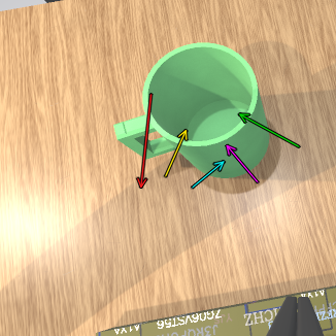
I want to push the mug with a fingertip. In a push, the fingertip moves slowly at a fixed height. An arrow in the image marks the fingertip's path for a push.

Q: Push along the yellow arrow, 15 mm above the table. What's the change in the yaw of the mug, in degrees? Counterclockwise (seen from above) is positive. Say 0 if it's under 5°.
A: -26
